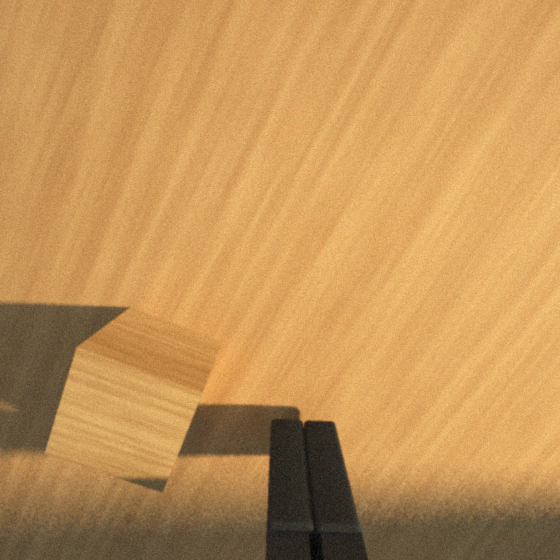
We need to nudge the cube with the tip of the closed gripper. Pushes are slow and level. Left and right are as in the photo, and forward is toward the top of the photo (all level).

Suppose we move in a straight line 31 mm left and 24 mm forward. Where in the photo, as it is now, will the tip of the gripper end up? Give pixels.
(193, 371)

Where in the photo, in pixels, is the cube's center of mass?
(145, 390)

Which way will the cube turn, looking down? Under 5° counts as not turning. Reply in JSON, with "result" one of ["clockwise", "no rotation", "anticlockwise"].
{"result": "anticlockwise"}

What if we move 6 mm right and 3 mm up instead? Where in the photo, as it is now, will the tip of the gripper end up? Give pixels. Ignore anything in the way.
(324, 452)

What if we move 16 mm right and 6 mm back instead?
(355, 462)

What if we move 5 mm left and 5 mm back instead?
(285, 459)
